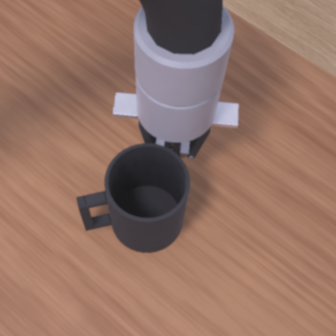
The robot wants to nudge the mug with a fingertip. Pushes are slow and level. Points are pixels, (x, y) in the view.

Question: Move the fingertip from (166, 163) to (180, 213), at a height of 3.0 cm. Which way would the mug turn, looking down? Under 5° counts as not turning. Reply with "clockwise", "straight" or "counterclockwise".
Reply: clockwise
